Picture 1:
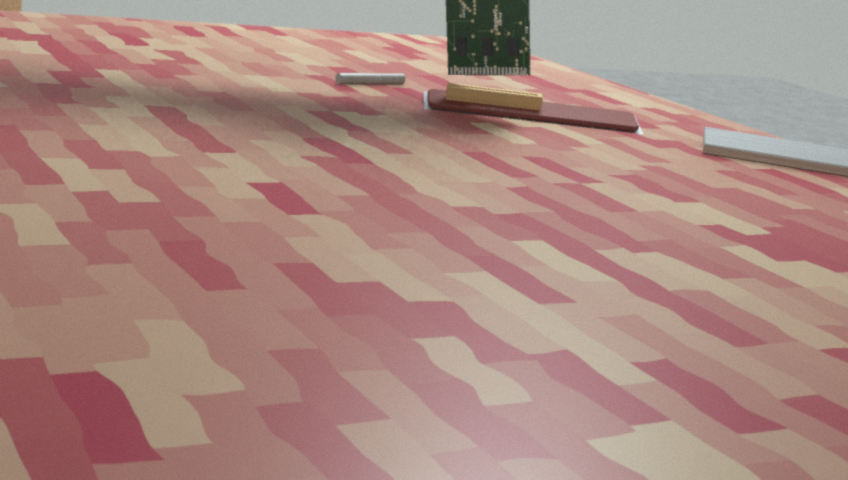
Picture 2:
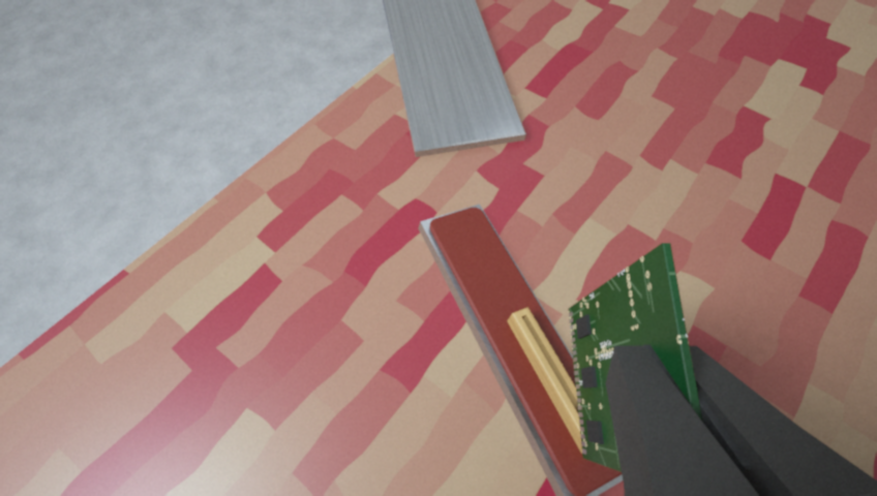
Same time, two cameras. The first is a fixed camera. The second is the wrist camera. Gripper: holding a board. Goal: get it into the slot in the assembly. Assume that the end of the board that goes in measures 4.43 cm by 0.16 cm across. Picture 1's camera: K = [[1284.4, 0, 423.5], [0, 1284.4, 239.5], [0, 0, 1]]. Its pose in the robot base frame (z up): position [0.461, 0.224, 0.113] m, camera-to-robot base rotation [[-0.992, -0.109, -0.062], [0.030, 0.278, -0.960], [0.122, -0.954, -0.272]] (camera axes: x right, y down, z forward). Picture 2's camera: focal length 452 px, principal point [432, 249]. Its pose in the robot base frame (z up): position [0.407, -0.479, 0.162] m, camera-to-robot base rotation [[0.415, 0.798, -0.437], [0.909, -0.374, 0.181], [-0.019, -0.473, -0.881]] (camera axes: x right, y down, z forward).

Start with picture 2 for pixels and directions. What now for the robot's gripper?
Swing the board's tail end 7 deg right and 13 deg up in the image, pivoting on its leading end. Roll it 24 deg counterclockwise, as seen from its tail end. Move the board 2.7 mm left and 3.7 mm up in the image. Then push it straight in.
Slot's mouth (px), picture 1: [495, 89]
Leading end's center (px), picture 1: [488, 75]
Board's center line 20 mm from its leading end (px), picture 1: [487, 35]
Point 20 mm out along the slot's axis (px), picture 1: [501, 52]
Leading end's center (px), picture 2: [577, 379]
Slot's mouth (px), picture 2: [558, 374]
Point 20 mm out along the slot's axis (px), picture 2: [582, 354]
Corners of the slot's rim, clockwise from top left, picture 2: [521, 316], [526, 314], [600, 440], [595, 443]
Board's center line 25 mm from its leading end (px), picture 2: [607, 374]
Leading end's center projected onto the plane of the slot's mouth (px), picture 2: [568, 386]
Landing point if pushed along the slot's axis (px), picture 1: [486, 89]

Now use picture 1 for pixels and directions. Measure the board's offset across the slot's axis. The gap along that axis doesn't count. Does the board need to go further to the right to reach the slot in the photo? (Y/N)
Y

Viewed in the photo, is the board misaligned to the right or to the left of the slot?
Left

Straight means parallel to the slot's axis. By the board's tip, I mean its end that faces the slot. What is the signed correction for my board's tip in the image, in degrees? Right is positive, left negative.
-10°

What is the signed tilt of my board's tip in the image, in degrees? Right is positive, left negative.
10°
